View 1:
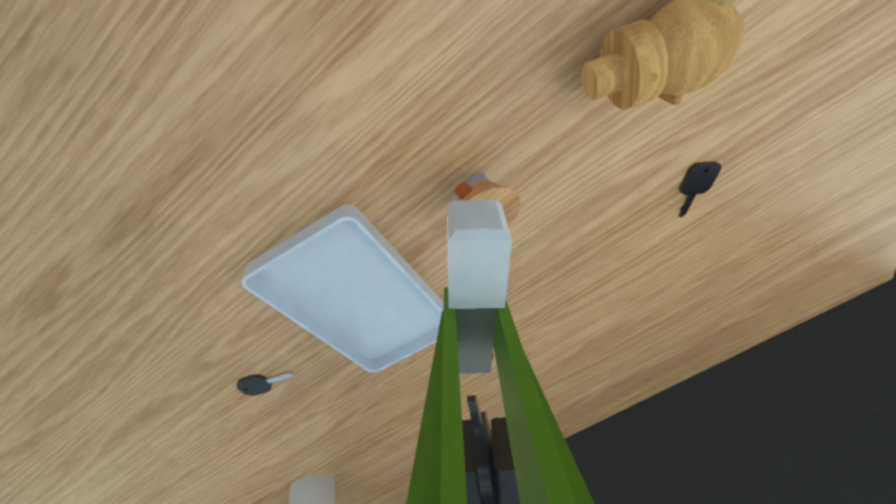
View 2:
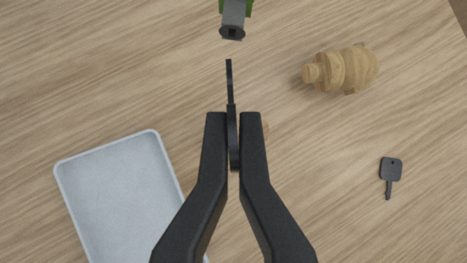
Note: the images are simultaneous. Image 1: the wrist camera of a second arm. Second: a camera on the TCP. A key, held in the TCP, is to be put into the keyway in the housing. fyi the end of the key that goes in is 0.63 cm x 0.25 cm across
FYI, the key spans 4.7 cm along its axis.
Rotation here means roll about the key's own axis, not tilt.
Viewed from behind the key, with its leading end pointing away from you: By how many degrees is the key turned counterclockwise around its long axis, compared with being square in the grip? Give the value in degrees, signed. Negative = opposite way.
1
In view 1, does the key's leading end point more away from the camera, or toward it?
toward
